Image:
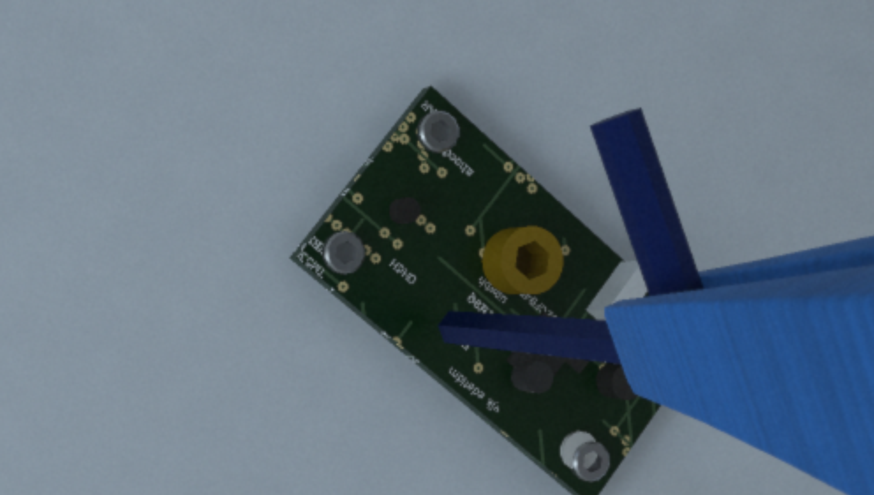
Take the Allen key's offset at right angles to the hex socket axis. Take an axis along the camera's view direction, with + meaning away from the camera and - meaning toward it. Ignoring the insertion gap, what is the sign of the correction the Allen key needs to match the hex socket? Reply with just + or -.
+
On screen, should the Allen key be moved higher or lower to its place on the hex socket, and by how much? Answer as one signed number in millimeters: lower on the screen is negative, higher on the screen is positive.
+11.0 mm
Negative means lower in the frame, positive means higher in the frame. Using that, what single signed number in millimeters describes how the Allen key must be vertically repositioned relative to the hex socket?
+11.0 mm
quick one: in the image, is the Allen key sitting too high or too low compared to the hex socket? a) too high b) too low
b
